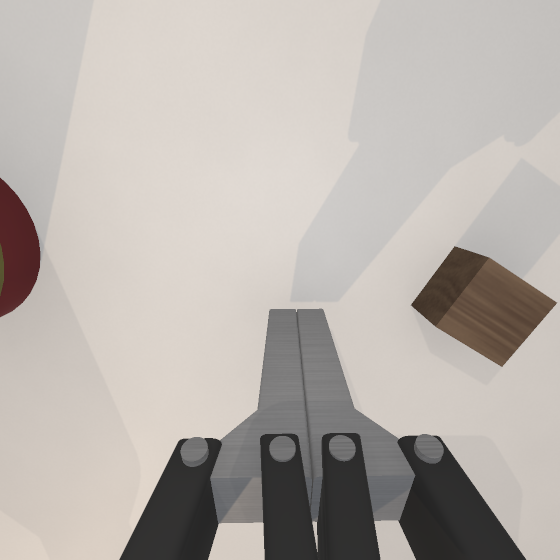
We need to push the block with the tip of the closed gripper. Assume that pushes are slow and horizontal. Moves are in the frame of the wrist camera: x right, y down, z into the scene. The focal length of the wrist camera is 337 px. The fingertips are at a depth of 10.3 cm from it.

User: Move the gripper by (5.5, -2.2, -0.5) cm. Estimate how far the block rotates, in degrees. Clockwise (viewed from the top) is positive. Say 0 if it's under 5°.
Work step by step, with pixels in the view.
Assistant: The push goes from (295, 329) to (485, 254).
In the view, it goes mostly right.
The center of mass is at (477, 304).
The push's line passes above the center of mass.
Pushing right, above the center of mass, turns it clockwise.
Answer: 29
